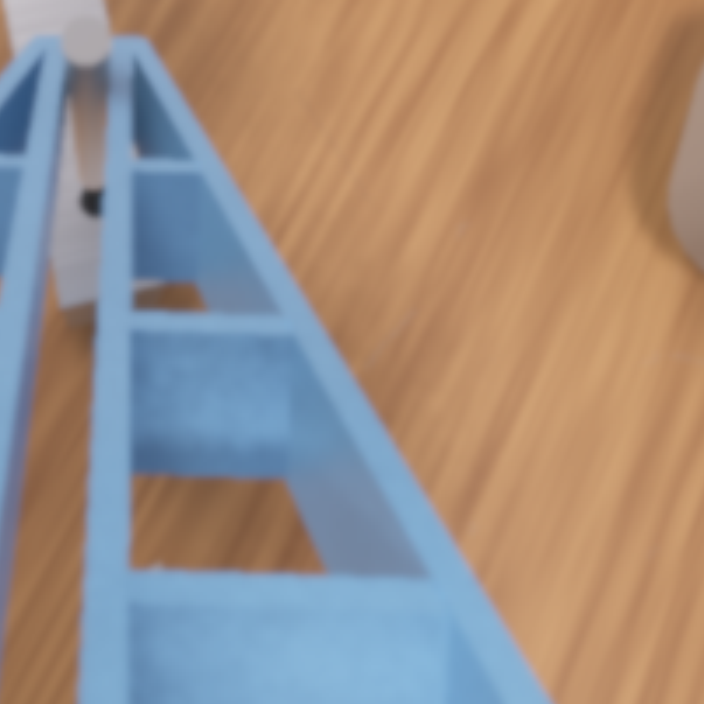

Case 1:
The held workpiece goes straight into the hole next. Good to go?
Yes. It's lined up and straight, so guide it straight in.
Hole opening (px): [95, 200]
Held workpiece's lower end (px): [93, 171]
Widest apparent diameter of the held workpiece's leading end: 35 px
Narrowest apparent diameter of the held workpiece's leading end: 33 px
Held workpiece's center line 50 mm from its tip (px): [88, 88]
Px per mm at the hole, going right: 6.6
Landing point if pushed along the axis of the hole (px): [95, 199]
